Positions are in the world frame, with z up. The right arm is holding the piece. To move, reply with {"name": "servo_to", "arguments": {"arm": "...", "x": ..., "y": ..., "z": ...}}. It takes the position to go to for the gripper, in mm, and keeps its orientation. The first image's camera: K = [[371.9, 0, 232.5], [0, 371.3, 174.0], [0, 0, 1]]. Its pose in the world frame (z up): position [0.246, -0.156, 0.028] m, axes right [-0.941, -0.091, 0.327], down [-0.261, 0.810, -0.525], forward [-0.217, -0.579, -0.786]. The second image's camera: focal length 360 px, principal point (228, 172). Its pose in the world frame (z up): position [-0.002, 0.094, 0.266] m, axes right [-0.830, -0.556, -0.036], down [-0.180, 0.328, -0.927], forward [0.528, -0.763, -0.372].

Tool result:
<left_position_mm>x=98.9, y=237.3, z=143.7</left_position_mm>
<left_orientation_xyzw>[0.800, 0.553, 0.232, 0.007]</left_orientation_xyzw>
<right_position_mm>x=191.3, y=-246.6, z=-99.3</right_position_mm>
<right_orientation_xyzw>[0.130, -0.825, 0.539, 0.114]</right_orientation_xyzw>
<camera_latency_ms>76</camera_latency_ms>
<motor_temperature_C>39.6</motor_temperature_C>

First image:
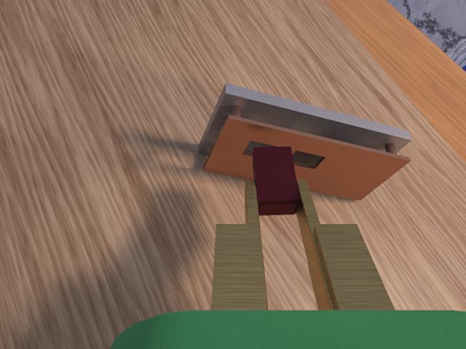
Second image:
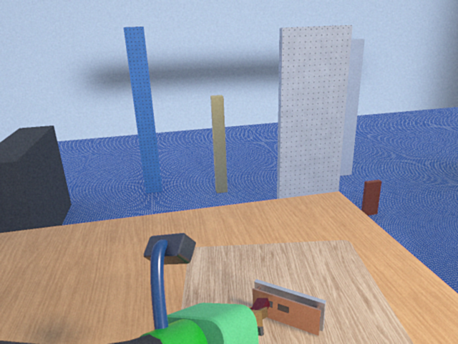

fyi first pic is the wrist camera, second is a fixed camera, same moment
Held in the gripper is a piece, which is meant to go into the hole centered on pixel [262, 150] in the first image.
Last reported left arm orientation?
[0.800, 0.553, 0.232, 0.007]

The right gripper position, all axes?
x=191.3, y=-246.6, z=-99.3

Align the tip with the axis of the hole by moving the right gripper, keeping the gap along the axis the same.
{"name": "servo_to", "arguments": {"arm": "right", "x": 190.4, "y": -246.7, "z": -110.9}}
